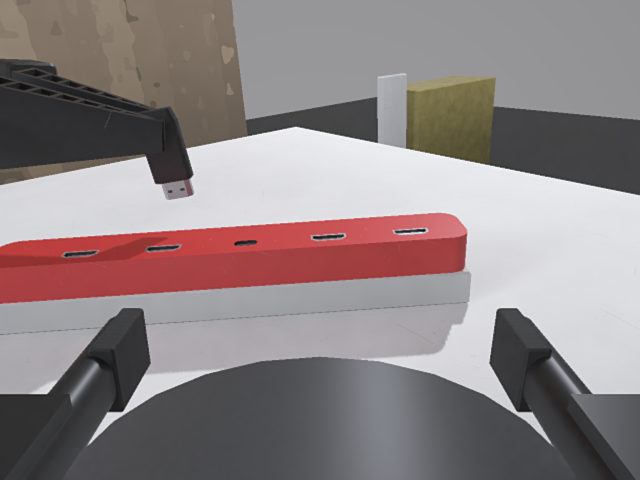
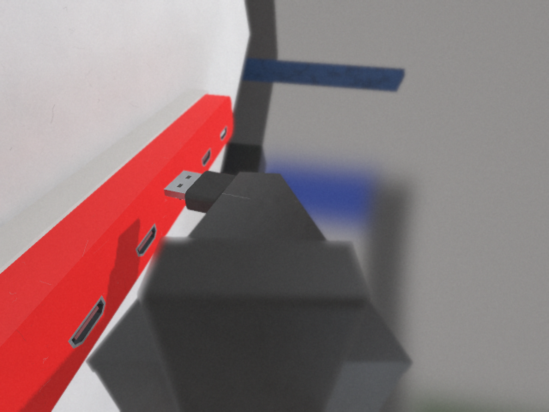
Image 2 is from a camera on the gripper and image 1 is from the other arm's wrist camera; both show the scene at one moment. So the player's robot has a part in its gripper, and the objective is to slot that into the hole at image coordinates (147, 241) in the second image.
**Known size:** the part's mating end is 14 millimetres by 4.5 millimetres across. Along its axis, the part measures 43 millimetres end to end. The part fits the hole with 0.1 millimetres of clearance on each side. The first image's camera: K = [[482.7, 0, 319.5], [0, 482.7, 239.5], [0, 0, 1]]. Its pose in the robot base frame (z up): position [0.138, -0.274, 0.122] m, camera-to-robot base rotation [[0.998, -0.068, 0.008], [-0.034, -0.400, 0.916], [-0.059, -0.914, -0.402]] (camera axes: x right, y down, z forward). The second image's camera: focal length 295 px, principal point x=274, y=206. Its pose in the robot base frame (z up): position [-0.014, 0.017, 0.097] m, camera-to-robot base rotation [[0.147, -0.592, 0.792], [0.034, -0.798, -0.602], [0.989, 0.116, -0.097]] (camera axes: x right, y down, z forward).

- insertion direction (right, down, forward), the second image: [-0.99, -0.12, 0.10]

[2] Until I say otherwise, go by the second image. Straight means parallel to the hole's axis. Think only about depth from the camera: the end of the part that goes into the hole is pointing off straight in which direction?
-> Away from the camera

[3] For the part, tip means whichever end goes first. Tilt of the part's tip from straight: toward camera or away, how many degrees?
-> Away, 4°
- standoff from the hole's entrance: 15.1 mm
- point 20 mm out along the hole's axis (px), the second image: x=193, y=247
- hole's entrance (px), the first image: x=162, y=248
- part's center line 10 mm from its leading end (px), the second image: x=199, y=189

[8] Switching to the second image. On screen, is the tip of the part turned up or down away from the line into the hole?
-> up

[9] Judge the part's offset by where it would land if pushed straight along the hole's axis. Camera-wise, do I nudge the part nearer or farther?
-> farther

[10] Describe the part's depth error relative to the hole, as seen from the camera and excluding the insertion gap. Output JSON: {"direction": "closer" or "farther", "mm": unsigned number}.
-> {"direction": "closer", "mm": 15.3}
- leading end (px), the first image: x=180, y=197
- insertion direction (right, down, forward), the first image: [0.06, 0.91, 0.40]
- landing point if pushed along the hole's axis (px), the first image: x=185, y=225
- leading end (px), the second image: x=174, y=184

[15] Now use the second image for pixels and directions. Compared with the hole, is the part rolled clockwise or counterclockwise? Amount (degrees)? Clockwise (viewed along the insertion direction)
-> 1° clockwise
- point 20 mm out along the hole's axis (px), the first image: x=154, y=207
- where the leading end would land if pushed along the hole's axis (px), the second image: x=136, y=180

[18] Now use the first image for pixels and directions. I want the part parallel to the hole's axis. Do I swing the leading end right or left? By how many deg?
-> 6° left

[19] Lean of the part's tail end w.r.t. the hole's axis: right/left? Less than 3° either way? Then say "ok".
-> left

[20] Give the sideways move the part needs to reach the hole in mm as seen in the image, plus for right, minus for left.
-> -12.2 mm
